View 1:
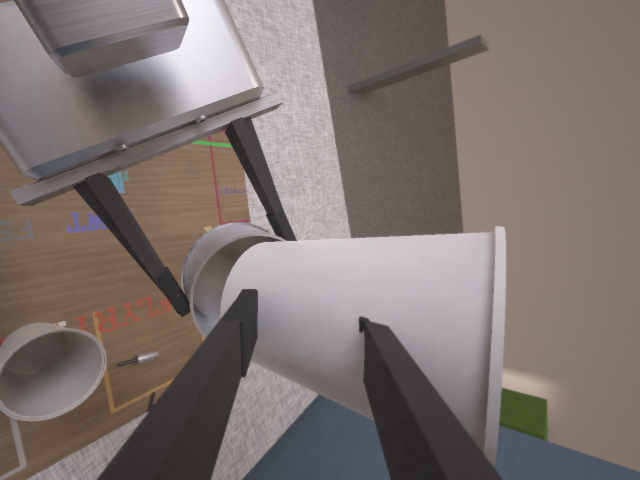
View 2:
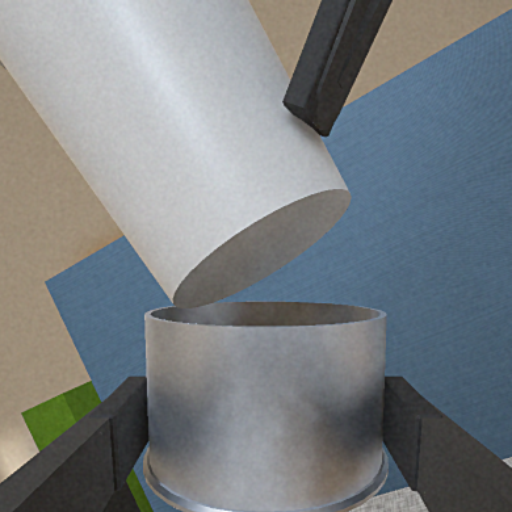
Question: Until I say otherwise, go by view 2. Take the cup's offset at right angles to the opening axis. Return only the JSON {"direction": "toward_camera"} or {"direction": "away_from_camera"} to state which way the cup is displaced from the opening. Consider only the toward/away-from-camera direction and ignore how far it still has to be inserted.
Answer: {"direction": "toward_camera"}
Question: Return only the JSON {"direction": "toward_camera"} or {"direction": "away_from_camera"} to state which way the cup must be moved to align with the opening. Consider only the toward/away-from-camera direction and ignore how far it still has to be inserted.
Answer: {"direction": "away_from_camera"}
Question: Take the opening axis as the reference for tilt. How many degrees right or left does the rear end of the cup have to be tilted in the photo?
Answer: 31° right.
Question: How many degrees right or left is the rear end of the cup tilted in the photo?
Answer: 31° left.
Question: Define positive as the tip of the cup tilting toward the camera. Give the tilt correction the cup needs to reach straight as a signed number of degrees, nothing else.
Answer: -14
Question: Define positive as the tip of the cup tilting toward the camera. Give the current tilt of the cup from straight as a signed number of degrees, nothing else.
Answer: 14
